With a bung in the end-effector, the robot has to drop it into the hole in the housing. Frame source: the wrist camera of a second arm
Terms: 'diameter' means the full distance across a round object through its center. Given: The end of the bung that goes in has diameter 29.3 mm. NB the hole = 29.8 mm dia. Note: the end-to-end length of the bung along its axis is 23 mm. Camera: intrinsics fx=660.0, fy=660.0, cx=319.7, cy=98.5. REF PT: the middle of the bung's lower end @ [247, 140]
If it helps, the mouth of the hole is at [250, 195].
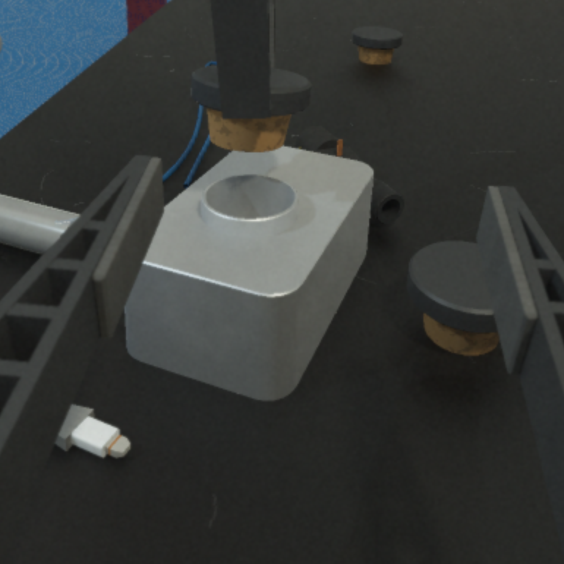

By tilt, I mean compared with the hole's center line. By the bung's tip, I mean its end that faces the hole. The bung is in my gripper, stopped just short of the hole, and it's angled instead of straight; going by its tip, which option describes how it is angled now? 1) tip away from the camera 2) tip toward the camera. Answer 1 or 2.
2
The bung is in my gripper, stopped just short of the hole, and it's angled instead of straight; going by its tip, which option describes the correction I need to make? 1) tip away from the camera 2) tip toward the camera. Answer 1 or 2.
1
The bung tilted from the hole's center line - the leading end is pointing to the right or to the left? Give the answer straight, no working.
Left
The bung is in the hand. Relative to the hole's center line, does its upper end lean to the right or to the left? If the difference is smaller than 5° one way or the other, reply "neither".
neither
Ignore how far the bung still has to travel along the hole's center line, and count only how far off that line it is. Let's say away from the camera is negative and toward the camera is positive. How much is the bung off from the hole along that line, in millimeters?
-17.1 mm
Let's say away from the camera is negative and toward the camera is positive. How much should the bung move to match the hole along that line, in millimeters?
+17.1 mm
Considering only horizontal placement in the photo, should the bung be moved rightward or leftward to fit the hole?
It should be moved rightward.
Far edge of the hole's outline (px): [251, 175]
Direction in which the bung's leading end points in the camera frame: [-0.10, 0.97, 0.23]
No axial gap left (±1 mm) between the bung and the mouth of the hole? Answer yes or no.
No
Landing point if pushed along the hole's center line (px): [246, 172]
